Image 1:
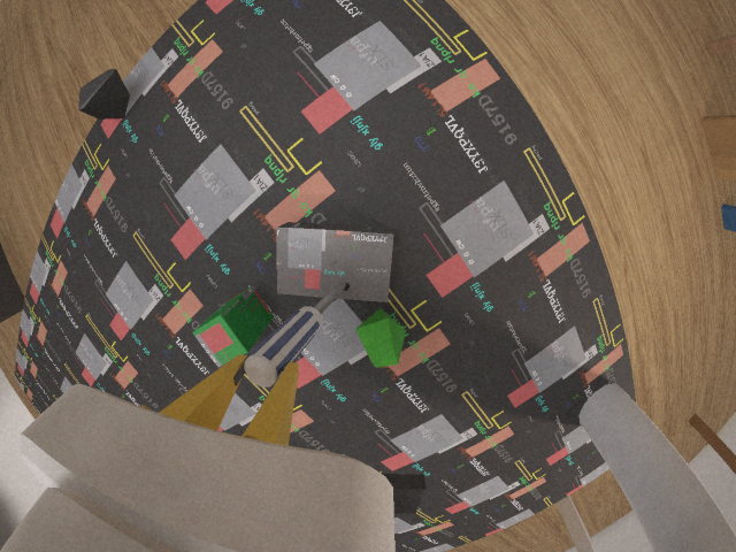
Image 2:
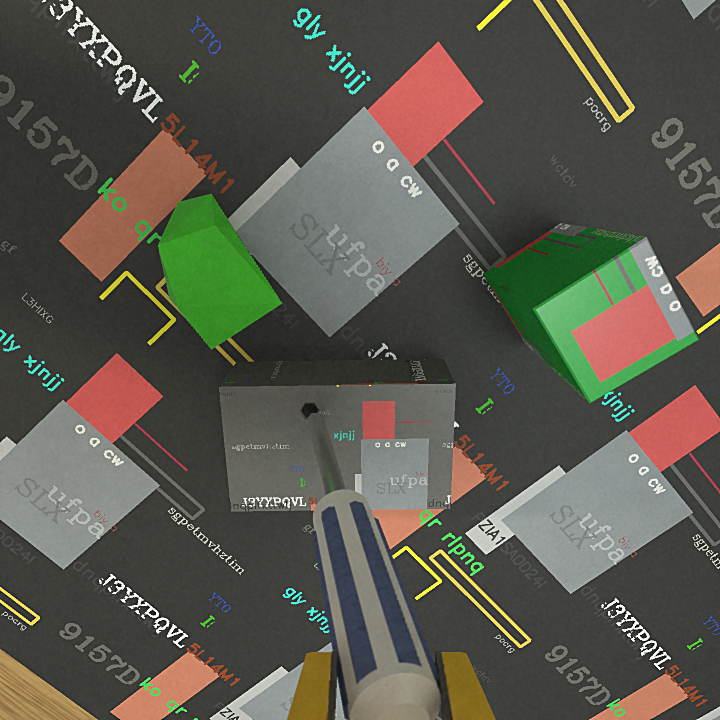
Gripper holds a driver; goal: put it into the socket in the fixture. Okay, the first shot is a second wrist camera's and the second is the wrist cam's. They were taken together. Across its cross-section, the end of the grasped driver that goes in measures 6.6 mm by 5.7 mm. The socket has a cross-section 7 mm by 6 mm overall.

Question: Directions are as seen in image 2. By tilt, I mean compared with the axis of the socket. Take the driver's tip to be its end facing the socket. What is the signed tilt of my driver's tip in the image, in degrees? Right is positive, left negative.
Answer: -11°

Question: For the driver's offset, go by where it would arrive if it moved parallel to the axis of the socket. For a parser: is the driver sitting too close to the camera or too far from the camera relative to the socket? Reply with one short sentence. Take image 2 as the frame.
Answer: It is too far from the camera.

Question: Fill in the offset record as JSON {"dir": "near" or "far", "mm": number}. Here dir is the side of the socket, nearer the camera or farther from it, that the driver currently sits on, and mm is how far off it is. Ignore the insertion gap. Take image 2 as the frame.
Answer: {"dir": "far", "mm": 2}

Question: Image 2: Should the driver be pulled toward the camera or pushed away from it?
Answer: pulled

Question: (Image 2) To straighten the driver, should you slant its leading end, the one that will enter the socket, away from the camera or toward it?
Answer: toward

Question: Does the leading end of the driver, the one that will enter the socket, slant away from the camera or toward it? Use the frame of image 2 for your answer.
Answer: away

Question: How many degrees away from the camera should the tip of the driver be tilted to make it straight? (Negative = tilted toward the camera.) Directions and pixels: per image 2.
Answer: -3°

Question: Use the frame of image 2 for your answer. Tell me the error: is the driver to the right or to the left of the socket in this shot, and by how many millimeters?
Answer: To the right, 3 millimeters
